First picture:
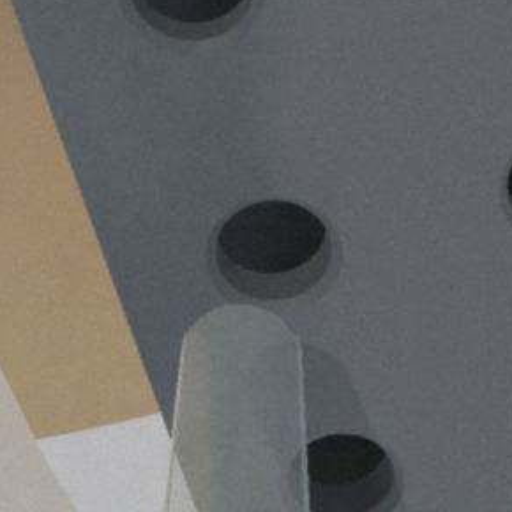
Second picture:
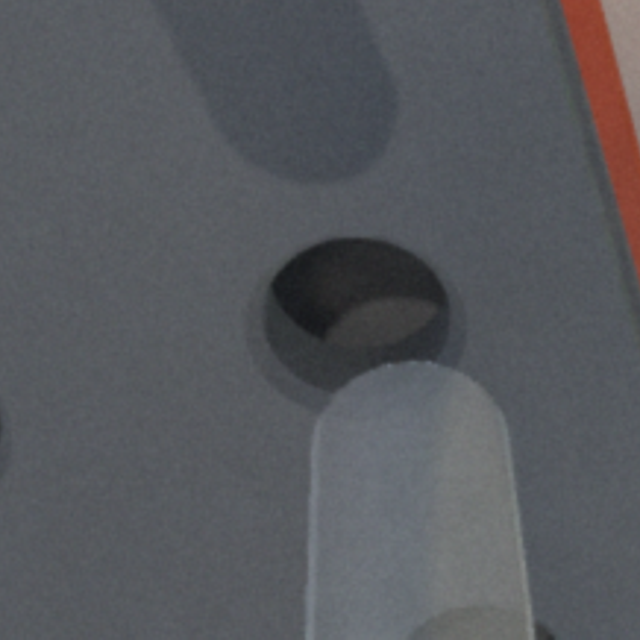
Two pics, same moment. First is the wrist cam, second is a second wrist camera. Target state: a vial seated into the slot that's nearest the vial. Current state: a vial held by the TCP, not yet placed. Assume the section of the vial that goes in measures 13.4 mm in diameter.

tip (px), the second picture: (410, 436)
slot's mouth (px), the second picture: (356, 328)
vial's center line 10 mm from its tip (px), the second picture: (415, 542)
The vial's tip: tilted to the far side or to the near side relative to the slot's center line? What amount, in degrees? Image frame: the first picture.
near side, 1°
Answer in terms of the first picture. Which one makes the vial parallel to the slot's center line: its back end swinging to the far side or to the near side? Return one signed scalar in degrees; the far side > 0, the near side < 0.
-1
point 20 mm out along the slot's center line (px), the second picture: (342, 520)
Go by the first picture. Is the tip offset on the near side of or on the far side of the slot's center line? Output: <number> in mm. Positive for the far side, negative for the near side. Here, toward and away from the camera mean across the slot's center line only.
2
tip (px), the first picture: (241, 348)
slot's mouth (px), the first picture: (273, 257)
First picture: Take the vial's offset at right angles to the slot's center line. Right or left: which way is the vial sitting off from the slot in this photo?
left
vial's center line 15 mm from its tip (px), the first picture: (238, 451)
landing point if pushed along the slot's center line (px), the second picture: (412, 303)
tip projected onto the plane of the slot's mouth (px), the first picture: (238, 272)
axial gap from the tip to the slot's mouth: 15 mm
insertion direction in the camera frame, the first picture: [0.00, -0.33, 0.94]
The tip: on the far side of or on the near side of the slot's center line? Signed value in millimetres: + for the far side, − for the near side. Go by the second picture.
-2
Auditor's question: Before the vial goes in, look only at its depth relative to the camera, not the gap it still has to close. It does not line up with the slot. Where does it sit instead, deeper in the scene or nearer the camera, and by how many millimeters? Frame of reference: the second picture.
Nearer the camera, 2 mm
